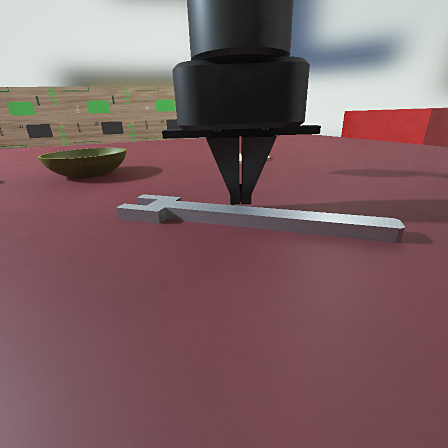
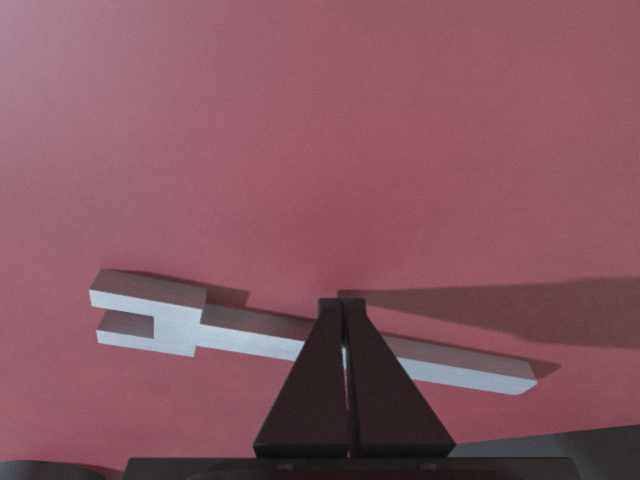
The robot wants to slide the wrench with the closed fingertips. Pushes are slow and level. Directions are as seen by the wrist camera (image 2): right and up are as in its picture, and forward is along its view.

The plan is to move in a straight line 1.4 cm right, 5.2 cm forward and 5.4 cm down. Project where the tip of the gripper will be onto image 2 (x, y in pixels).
[362, 388]

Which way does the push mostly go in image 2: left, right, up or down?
down

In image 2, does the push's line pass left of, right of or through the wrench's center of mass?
Right of it

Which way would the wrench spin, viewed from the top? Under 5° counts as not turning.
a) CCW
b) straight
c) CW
c
